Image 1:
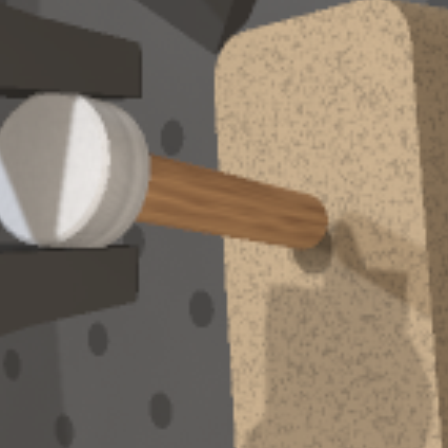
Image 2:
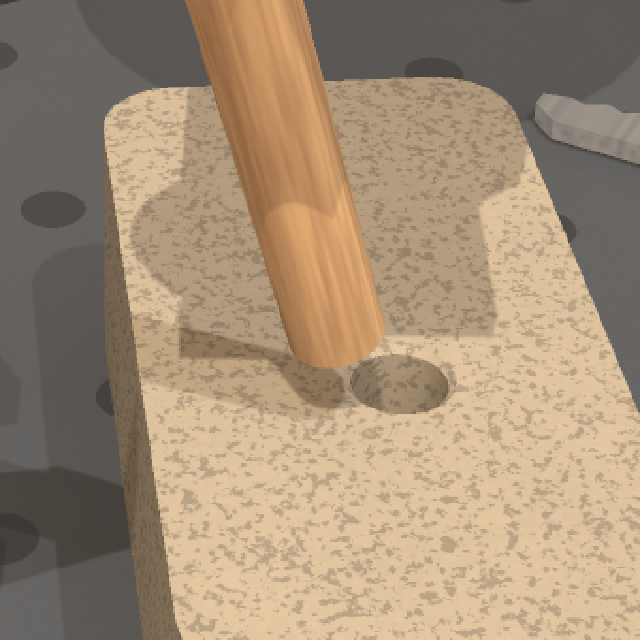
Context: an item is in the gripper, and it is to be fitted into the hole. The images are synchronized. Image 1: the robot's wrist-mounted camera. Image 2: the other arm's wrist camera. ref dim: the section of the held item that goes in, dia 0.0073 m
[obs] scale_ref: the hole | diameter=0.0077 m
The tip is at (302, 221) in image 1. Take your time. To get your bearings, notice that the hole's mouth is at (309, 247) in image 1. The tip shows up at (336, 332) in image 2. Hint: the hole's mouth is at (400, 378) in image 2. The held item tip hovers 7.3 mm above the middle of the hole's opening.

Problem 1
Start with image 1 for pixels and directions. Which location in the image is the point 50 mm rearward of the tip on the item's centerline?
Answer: (56, 169)

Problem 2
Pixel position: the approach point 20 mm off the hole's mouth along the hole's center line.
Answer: (201, 252)

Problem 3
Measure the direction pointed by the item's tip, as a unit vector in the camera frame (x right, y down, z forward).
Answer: [0.53, 0.14, 0.84]

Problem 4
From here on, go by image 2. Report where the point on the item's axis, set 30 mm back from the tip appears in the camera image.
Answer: (247, 10)

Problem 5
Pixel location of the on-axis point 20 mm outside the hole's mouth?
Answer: (421, 160)

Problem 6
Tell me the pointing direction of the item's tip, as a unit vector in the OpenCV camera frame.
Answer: [0.24, 0.66, 0.72]

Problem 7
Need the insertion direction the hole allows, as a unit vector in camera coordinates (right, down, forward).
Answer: [-0.02, 0.76, 0.64]

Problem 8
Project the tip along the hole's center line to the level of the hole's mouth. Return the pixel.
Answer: (330, 408)

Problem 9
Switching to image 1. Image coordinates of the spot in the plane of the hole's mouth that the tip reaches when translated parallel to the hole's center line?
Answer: (340, 220)

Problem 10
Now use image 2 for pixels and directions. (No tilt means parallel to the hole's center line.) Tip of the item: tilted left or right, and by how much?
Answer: Right by 13.9°

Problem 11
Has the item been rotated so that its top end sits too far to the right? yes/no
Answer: no

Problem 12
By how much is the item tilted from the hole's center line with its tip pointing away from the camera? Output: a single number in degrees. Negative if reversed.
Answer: 9.1

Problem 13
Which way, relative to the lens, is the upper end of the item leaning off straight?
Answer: Toward the lens

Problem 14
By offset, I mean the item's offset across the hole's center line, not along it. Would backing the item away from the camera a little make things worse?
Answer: No

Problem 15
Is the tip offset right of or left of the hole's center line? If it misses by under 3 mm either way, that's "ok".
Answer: left

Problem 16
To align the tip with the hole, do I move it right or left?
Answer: right
